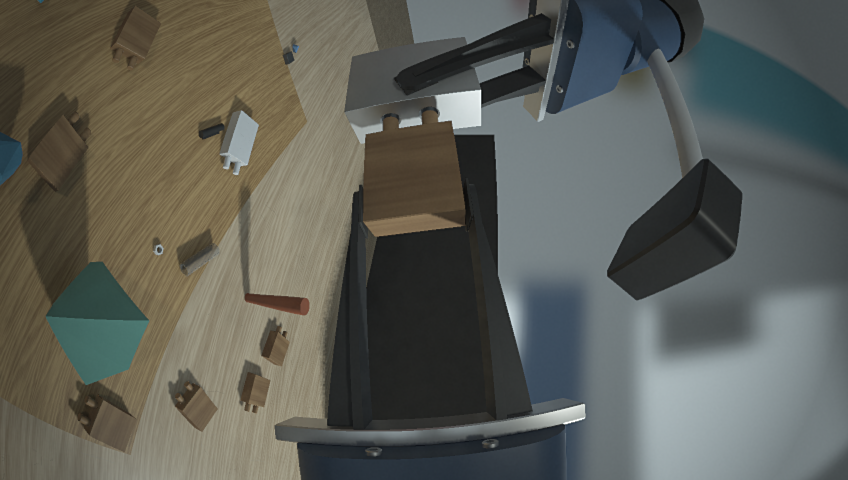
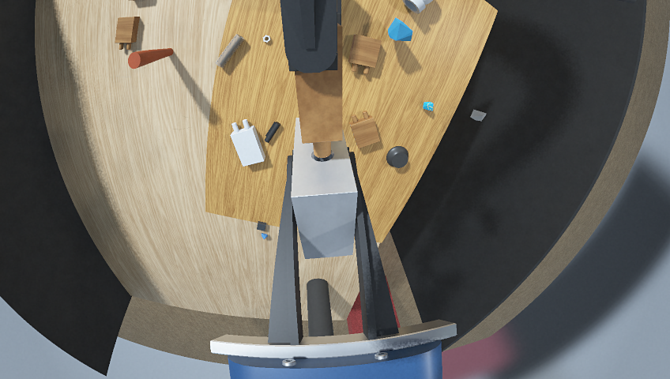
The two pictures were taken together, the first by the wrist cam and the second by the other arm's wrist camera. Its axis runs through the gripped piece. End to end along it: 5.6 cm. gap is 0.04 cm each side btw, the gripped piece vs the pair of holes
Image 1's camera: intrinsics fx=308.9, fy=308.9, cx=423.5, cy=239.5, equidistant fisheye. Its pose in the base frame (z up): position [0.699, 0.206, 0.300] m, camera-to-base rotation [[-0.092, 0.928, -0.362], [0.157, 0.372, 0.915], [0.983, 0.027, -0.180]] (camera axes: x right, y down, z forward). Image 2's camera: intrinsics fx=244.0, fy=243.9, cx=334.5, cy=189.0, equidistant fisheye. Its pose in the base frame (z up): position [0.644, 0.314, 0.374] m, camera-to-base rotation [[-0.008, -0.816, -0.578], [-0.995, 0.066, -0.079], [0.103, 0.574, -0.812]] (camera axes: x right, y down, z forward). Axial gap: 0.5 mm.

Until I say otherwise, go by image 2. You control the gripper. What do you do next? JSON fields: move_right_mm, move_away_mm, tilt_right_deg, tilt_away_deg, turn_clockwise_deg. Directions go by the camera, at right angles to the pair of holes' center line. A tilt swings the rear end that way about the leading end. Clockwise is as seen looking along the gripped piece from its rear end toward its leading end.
{"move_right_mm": 0.0, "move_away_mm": 0.0, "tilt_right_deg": 0, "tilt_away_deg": 0, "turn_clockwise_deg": 0}
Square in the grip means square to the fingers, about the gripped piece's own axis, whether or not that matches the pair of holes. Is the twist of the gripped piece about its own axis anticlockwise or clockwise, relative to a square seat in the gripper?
anticlockwise
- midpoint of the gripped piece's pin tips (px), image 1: (409,118)
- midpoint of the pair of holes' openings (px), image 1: (409,117)
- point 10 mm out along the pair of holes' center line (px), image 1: (410,132)
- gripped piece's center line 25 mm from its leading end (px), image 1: (412,159)
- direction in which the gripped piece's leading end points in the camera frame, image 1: [-0.07, -0.93, 0.36]
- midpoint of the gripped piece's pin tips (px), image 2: (321,142)
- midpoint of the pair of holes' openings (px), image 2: (321,143)
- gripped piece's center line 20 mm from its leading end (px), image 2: (319,104)
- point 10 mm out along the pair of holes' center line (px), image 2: (320,125)
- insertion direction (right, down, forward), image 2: [0.02, 0.71, 0.70]
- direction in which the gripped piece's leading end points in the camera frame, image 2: [0.02, 0.71, 0.70]
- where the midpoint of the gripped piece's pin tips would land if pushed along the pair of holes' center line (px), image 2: (321,143)
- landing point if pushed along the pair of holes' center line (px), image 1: (409,117)
